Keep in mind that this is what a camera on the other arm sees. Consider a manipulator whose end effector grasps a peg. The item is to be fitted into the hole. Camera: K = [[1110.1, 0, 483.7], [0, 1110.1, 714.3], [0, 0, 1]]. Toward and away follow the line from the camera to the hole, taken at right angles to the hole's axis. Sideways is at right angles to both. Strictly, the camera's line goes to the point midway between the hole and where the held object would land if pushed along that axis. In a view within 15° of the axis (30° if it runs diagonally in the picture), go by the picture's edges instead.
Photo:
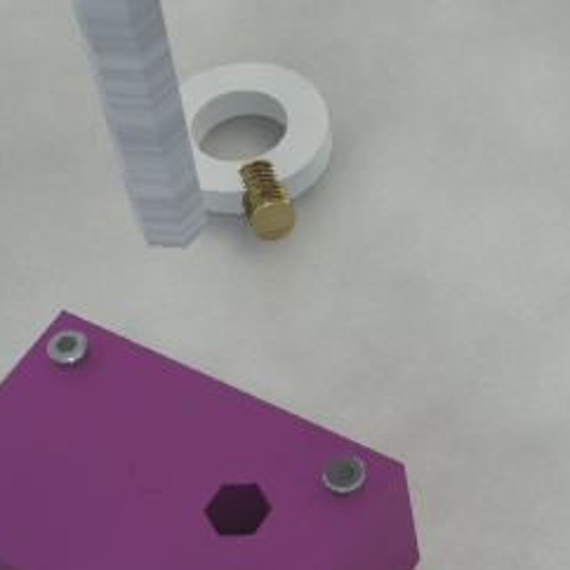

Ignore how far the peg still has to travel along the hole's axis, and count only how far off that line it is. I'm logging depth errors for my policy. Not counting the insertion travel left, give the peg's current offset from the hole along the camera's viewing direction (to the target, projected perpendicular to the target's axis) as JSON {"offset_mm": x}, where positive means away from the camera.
{"offset_mm": 17}
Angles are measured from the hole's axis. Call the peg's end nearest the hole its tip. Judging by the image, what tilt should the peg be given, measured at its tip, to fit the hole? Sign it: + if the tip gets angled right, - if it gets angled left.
5.2°
